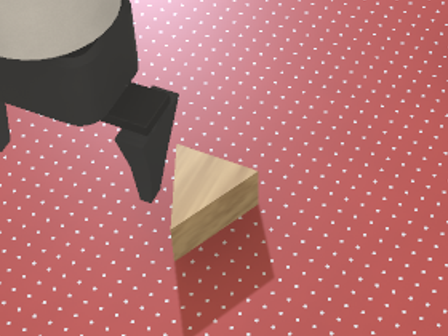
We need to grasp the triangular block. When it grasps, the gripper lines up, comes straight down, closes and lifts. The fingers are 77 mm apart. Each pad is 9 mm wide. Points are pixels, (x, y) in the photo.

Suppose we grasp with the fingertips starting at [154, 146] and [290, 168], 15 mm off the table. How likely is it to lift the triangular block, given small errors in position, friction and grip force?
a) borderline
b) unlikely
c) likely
a
